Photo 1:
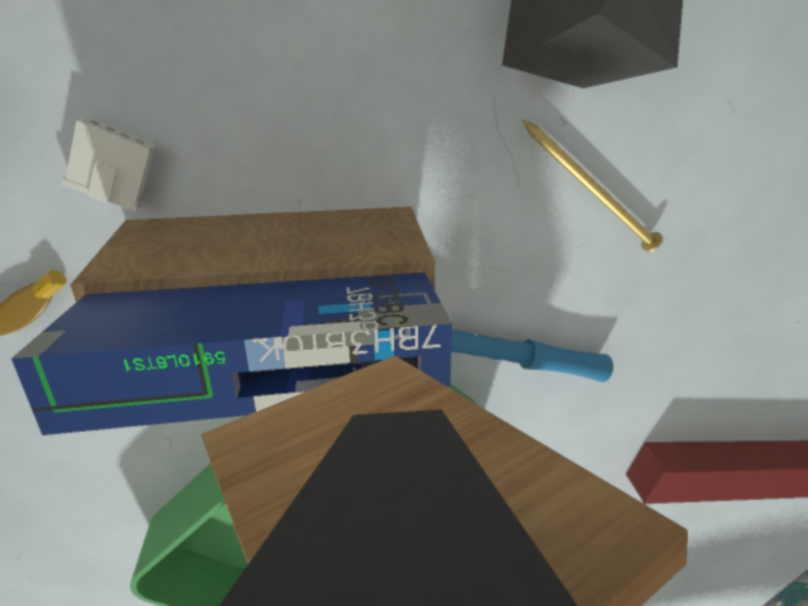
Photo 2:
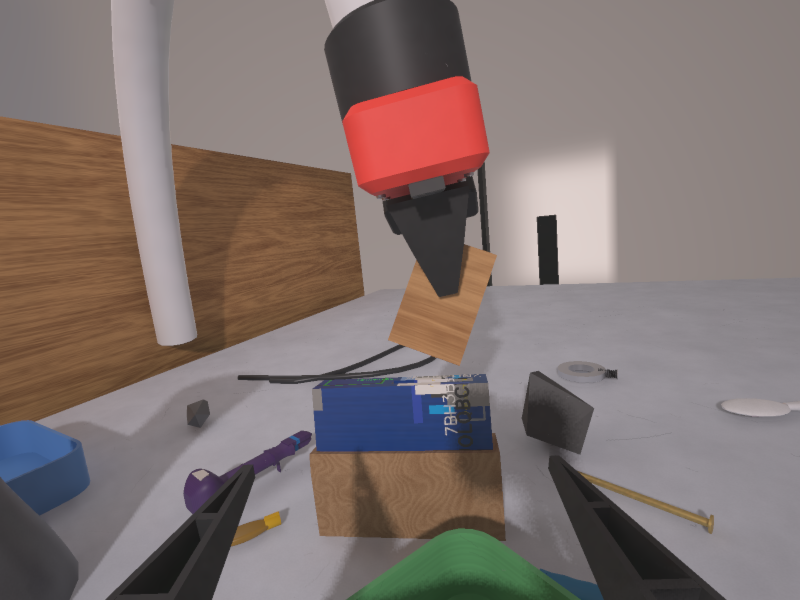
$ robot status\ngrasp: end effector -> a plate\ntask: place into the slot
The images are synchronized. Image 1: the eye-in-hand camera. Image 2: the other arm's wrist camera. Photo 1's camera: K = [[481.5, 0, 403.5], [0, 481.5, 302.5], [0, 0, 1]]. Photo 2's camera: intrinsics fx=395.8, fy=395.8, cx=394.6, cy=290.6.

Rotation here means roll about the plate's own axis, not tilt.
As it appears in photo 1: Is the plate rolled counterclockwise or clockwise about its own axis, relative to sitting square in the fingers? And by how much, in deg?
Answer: Clockwise, 5°

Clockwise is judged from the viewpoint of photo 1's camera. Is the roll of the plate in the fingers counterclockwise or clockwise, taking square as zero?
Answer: Clockwise
